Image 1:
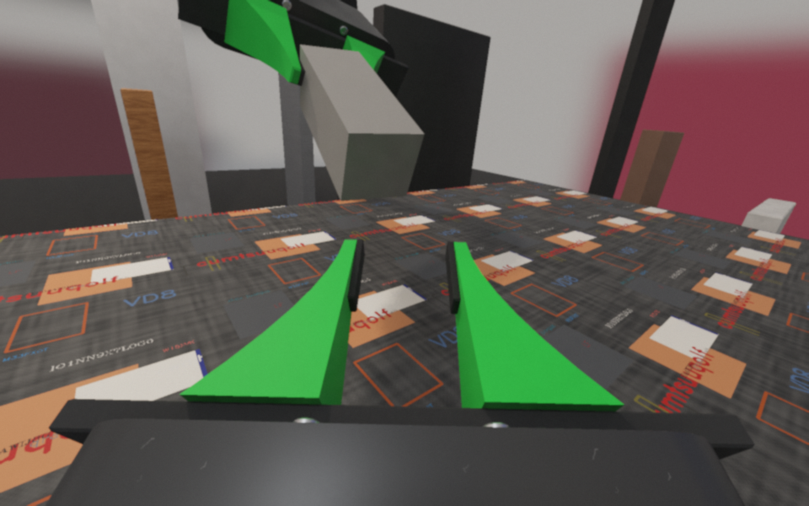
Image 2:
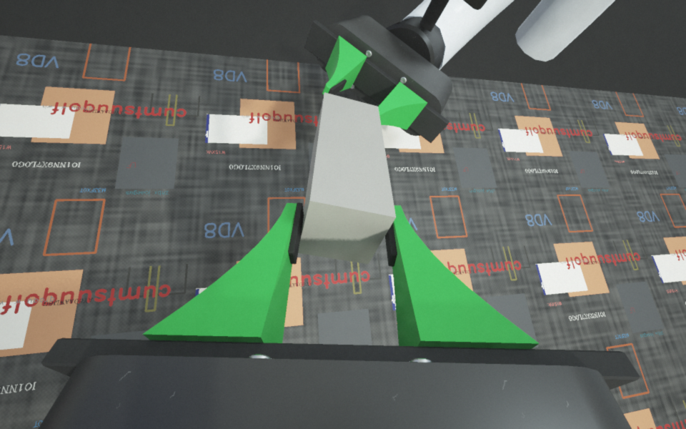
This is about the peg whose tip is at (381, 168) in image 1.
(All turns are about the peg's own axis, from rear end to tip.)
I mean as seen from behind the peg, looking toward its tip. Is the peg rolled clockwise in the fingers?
yes
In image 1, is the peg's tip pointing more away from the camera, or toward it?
toward
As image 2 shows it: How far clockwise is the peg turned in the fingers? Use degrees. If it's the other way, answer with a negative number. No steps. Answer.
13.8
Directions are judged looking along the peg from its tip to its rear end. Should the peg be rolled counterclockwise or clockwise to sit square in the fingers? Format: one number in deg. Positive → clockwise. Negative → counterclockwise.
13.8
